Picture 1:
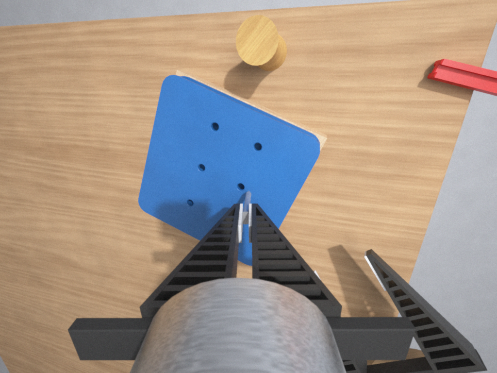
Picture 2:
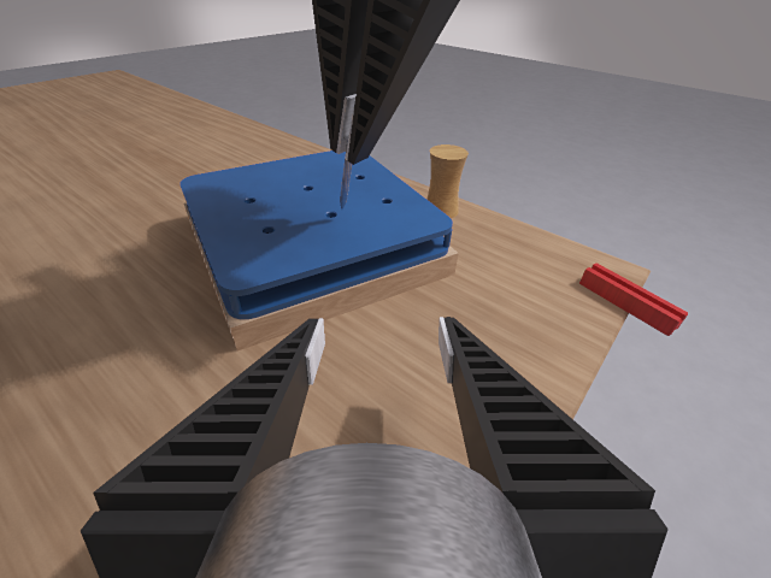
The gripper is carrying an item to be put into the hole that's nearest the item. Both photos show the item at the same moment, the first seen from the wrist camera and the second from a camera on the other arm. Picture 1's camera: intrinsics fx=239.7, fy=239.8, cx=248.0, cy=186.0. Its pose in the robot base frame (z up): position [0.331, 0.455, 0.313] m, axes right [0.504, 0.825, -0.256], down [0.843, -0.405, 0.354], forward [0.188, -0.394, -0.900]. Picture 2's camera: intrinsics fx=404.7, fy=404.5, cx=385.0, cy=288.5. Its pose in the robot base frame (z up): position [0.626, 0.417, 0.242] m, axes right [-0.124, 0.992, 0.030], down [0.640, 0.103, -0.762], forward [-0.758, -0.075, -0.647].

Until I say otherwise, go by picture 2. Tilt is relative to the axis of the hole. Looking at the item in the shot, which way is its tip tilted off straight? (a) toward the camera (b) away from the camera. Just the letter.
b

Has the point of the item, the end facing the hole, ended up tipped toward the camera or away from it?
Away from it

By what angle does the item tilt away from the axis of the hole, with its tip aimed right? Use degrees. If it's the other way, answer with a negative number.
-8

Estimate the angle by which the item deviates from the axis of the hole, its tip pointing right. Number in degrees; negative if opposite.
-8
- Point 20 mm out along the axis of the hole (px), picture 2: [329, 188]

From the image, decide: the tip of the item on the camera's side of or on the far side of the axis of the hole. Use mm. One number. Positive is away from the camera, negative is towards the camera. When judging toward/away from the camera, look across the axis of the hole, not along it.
-7.8

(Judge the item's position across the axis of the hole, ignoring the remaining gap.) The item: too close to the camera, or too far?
Too close
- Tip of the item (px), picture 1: [248, 191]
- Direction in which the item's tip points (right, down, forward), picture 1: [0.05, -0.37, 0.93]

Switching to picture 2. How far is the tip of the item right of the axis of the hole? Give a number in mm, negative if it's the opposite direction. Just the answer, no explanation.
+7.8

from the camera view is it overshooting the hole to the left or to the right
to the right
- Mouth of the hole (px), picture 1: [240, 187]
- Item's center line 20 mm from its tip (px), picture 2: [345, 185]
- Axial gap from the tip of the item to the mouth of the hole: 8.0 mm
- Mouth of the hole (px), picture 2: [331, 214]
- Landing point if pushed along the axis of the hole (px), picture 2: [342, 219]
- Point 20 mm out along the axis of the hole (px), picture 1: [234, 194]
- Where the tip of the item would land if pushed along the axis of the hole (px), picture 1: [250, 188]
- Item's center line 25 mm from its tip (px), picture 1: [247, 201]
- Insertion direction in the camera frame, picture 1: [0.26, -0.35, 0.90]
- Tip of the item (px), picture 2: [342, 209]
